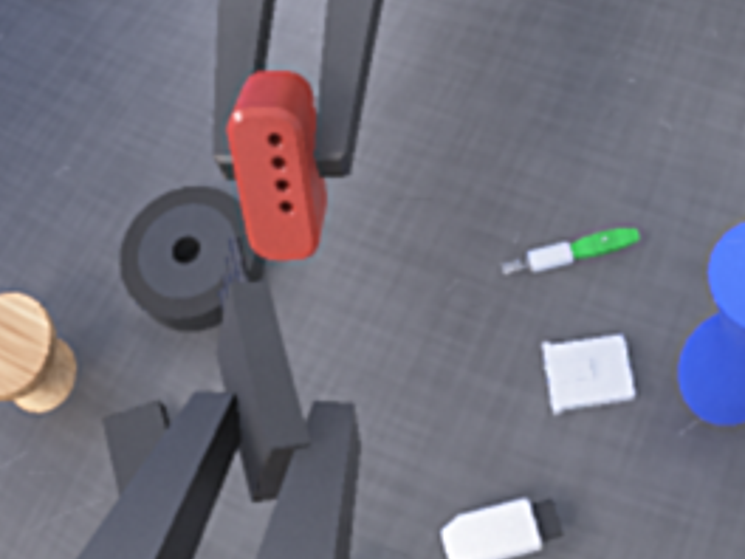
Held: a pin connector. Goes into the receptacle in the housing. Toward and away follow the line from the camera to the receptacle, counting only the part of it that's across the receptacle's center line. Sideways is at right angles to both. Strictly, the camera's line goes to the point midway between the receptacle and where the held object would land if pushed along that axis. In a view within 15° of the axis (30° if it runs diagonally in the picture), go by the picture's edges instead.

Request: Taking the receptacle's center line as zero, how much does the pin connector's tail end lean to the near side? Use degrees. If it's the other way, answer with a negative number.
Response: -13
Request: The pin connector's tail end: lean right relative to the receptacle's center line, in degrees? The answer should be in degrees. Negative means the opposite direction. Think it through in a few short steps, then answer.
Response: Tip at (229, 266)
30 mm back along its center line: (267, 430)
If it were straight, that would be at (191, 396)
The difference has a component of 84.1 px right
At about 6.86 px/mm, that's 84.1 / 6.86 = 12.3 mm
Its tail end leans asin(12.3 / 30) = 24° that way, so its tip points left
=> 24
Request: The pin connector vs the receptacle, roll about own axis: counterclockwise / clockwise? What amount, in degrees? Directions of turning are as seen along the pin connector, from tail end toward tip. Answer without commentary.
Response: clockwise, 18°
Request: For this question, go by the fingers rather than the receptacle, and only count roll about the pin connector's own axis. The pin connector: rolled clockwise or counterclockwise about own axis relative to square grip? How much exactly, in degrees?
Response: clockwise, 24°
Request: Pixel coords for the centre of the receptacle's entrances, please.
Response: (280, 175)
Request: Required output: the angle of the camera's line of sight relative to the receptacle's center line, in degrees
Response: 35°
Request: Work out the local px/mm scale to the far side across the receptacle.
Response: 4.3
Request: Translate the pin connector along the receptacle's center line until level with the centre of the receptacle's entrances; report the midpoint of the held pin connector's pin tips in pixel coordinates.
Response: (259, 170)
